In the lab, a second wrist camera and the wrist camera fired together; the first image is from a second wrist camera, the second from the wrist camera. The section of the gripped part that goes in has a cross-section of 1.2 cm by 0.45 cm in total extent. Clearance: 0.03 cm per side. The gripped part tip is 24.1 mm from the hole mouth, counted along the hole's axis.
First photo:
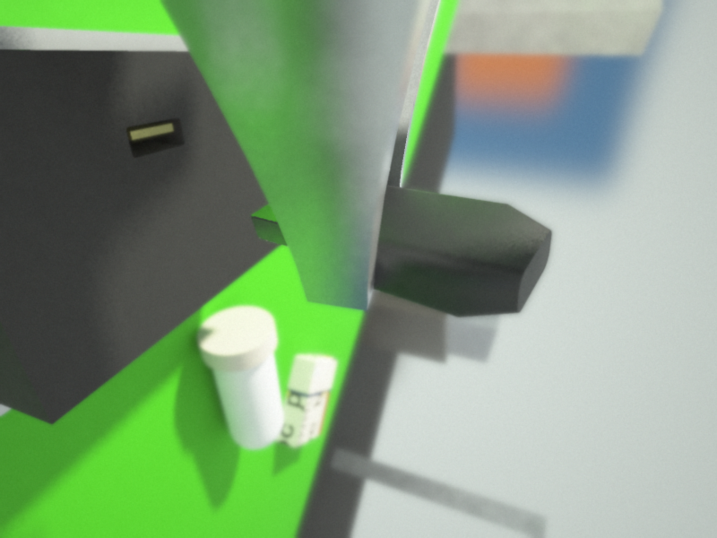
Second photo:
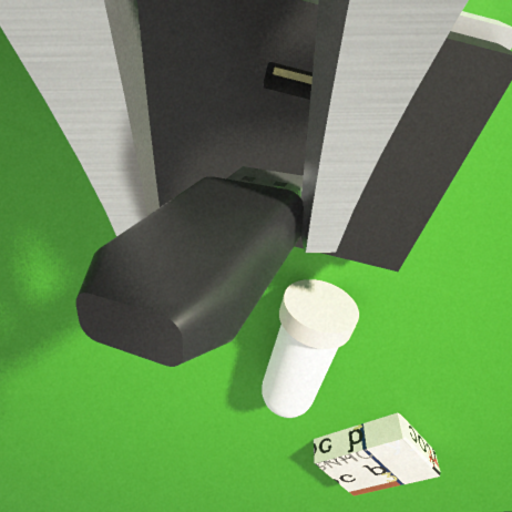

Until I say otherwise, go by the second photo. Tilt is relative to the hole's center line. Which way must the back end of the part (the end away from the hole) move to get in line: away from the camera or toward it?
Away from the camera
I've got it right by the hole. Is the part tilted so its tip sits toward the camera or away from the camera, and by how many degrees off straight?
Tip away from the camera, 8°
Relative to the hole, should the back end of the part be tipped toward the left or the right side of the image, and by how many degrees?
Toward the right side, 16 degrees
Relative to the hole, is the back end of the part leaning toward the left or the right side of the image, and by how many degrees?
Toward the left side, 16 degrees
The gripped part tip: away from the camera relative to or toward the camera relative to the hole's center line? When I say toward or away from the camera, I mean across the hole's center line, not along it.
Away
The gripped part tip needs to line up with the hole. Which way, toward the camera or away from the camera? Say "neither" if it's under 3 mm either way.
Toward
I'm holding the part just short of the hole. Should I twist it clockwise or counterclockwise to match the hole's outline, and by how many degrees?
Clockwise, 12 degrees.
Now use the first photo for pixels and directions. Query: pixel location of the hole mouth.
[157, 136]
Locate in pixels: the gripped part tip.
[279, 210]
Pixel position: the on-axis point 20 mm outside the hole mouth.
[253, 145]
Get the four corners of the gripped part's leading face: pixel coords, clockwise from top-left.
[249, 215], [299, 183], [305, 205], [258, 238]
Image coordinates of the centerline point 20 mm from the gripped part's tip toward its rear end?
[373, 232]
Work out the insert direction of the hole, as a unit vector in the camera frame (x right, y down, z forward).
[-0.94, -0.17, 0.30]
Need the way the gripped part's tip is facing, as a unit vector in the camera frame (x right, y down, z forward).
[-0.79, -0.24, 0.56]
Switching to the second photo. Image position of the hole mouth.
[295, 82]
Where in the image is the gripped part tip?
[274, 183]
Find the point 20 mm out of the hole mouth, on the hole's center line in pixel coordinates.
[295, 116]
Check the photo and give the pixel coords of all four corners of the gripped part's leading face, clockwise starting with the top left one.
[242, 165], [310, 176], [307, 202], [241, 190]
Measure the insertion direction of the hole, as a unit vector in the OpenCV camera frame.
[0.13, -0.61, 0.78]
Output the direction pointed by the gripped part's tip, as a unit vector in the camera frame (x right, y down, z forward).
[0.40, -0.46, 0.79]
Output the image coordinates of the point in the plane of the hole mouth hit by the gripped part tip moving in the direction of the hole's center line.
[278, 131]
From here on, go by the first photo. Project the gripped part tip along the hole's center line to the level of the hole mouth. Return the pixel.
[168, 194]
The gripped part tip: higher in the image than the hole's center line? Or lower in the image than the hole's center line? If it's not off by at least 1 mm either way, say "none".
Lower
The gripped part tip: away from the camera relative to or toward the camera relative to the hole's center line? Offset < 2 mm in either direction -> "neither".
Away
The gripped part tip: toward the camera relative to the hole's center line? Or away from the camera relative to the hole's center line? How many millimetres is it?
2.8 mm away
